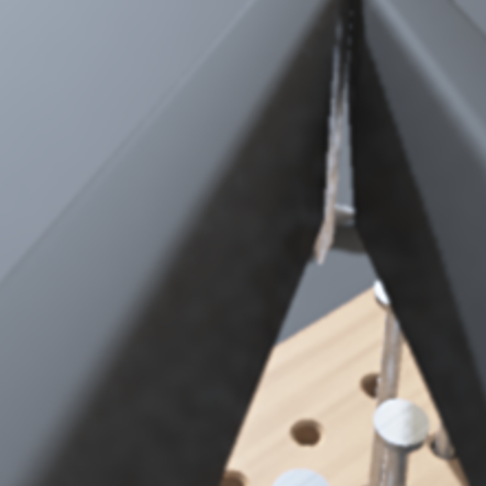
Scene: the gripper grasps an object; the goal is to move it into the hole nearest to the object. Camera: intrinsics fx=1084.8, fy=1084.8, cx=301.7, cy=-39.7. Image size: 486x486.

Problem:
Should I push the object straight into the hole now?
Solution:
Yes. It's lined up and straight, so guide it straight in.
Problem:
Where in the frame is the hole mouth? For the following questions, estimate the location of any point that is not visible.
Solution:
(307, 433)
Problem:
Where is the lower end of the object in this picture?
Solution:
(320, 262)
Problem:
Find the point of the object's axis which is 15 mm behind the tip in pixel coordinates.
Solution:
(329, 139)
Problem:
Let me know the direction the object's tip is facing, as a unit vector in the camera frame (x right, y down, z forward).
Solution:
[-0.06, 0.91, 0.42]
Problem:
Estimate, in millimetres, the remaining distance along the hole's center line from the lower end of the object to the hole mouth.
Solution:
24.6 mm
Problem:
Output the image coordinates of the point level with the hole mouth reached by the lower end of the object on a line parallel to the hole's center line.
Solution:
(307, 435)
